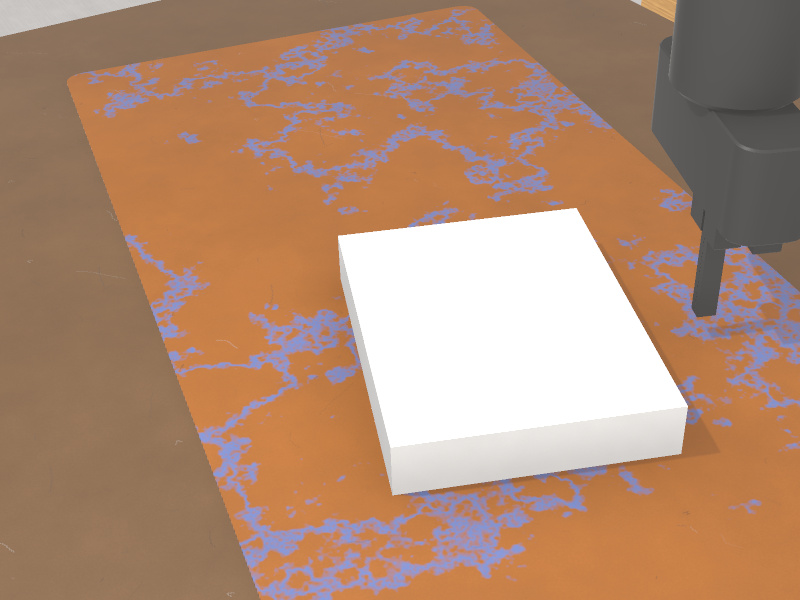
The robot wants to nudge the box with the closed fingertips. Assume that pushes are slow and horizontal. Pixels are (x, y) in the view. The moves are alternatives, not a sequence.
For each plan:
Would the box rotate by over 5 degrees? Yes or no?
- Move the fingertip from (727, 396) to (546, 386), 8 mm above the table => Yes
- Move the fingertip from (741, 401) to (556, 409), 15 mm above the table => Yes
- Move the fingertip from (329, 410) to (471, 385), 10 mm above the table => Yes
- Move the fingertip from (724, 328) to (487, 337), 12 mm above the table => No
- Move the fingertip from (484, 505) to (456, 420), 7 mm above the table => Yes
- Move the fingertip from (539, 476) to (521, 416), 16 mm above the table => No
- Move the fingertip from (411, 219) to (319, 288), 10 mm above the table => Yes
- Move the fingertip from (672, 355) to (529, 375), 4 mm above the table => Yes
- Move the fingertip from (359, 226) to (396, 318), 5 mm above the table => Yes
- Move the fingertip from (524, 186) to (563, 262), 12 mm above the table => Yes
